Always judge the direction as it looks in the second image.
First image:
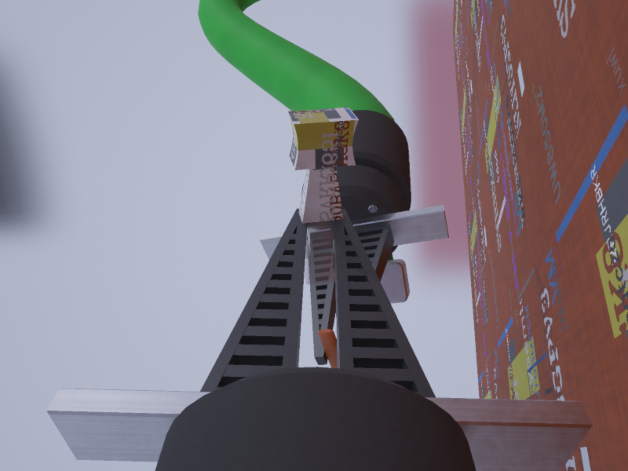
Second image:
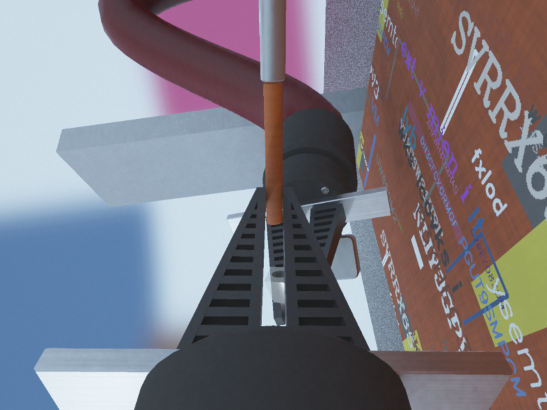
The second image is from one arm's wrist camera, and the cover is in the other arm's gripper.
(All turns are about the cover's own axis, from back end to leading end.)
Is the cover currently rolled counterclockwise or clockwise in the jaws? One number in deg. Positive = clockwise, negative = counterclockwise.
13
